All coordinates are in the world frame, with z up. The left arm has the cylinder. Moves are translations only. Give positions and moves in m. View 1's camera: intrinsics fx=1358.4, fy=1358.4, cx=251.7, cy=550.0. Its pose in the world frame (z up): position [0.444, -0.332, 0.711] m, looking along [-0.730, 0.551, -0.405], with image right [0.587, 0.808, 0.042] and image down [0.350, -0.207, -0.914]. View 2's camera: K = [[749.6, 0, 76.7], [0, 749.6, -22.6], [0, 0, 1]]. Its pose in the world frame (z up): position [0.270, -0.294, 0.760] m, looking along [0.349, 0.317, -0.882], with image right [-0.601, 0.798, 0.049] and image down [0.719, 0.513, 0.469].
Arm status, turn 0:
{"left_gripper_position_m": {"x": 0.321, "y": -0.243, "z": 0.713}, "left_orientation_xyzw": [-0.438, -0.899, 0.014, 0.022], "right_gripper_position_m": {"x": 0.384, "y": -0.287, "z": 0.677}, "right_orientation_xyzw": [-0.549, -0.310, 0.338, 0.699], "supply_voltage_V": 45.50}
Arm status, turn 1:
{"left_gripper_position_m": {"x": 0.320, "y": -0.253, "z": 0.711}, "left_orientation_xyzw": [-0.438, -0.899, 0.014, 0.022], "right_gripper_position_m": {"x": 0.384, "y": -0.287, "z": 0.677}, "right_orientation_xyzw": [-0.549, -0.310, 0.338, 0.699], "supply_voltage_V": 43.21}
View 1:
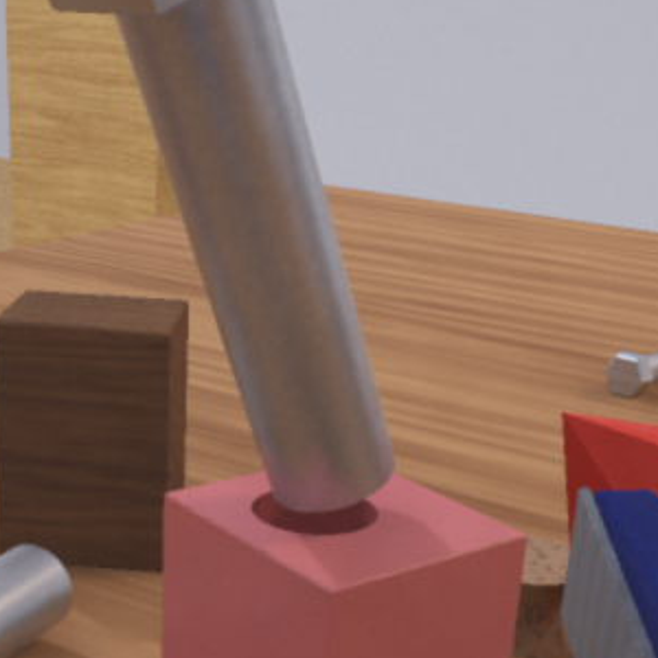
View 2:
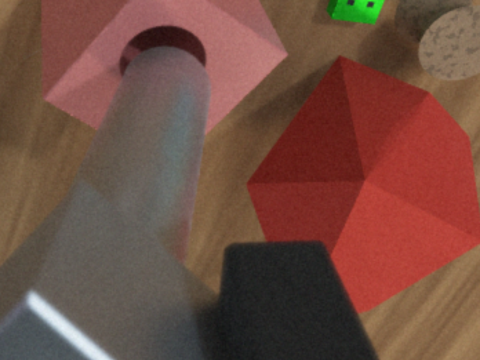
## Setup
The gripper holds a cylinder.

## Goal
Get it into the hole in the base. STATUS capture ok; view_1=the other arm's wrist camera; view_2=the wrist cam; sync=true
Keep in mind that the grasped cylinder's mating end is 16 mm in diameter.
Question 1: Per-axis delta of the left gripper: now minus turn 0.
{"x": -0.001, "y": -0.010, "z": -0.002}

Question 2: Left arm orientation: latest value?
[-0.438, -0.899, 0.014, 0.022]

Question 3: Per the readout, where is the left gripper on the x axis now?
0.320

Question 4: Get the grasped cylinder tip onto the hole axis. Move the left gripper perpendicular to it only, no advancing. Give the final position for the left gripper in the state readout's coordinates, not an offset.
{"x": 0.318, "y": -0.254, "z": 0.711}
